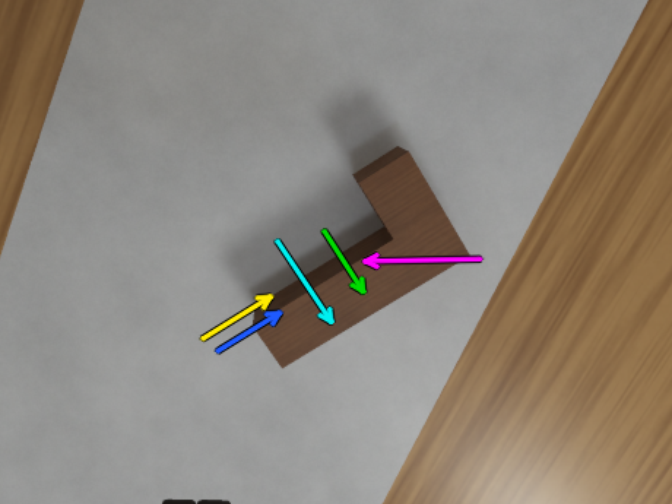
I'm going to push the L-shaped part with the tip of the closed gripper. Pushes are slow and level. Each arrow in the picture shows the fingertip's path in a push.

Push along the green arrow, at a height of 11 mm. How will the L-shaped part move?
It slides, and turns counterclockwise by about 25° (seen from above).

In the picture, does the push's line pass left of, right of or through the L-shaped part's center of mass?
Left of it

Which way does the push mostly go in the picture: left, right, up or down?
down

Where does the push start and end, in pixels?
From (324, 231) to (363, 291)
